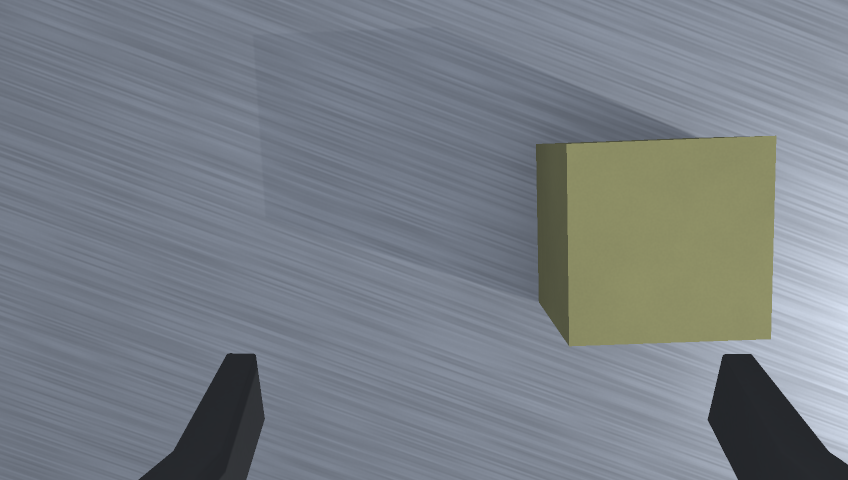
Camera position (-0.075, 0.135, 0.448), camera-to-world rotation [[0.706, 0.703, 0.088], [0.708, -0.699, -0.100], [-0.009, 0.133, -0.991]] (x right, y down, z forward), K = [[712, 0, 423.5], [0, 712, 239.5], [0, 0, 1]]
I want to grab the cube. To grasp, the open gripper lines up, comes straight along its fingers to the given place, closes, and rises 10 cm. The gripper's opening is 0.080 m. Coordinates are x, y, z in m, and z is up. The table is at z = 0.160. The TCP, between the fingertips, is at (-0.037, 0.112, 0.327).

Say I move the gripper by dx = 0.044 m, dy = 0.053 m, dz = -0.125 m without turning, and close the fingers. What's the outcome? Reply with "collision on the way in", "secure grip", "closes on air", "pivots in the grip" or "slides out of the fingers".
secure grip

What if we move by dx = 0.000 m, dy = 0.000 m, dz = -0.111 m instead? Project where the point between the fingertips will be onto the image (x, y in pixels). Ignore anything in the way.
(460, 274)

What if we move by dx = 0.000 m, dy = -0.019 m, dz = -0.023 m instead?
(414, 411)

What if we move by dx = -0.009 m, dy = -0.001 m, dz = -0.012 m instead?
(446, 338)
